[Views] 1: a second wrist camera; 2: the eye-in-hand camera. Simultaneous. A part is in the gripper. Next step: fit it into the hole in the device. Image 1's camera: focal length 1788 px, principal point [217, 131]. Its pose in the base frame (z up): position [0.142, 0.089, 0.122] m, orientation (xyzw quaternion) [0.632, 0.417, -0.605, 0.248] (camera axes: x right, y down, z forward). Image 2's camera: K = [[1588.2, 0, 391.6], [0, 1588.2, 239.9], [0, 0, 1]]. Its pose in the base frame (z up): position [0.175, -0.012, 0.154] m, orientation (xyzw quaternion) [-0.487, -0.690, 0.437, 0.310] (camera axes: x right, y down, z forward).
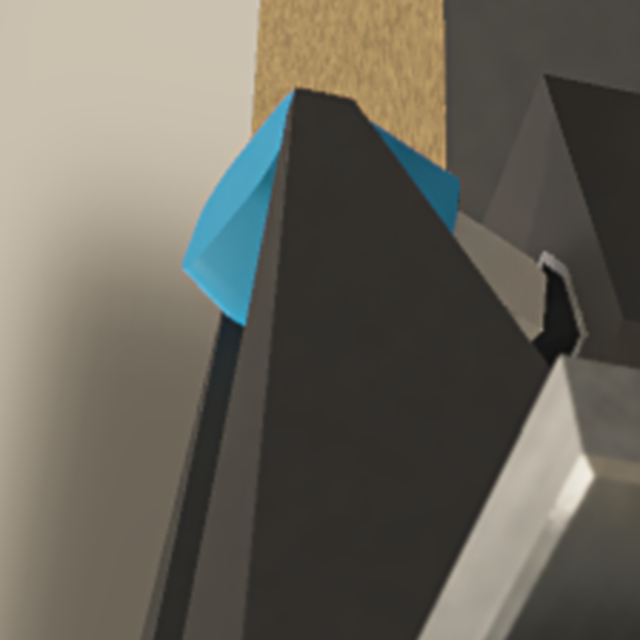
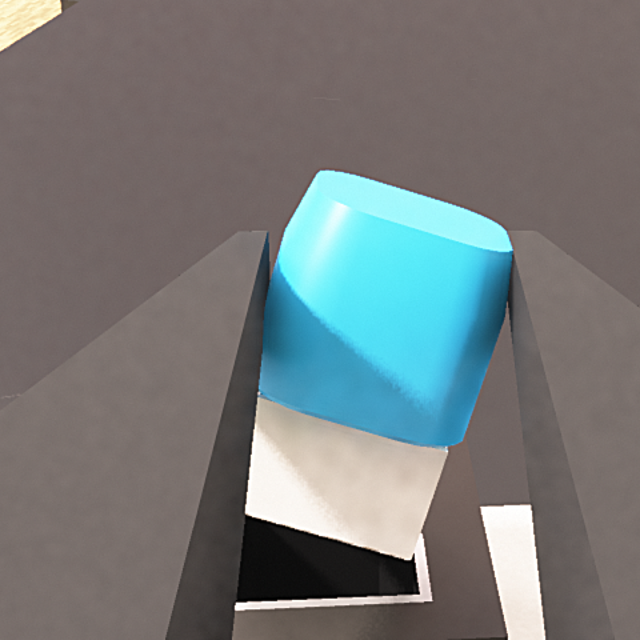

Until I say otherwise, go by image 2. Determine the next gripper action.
Swing the part's rear end 18° left and 12° to the near side, pivoting on its tip. Turn it 4° counterclockwise, as seen from its rear end. Shift the part 1.2 mm to the near side. Then guide it straight in.
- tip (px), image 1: [491, 341]
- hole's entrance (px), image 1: [534, 358]
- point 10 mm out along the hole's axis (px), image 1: [437, 340]
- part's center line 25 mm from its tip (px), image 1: [282, 205]
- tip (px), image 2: [317, 505]
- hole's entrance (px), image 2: [317, 550]
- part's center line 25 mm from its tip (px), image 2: [397, 259]
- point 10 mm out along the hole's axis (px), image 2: [315, 461]
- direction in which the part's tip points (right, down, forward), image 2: [-0.30, 0.93, 0.20]
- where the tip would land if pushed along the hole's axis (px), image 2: [317, 542]
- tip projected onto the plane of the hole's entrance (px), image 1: [533, 349]

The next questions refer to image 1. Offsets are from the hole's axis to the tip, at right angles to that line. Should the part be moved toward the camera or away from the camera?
toward the camera

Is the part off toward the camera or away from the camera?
away from the camera
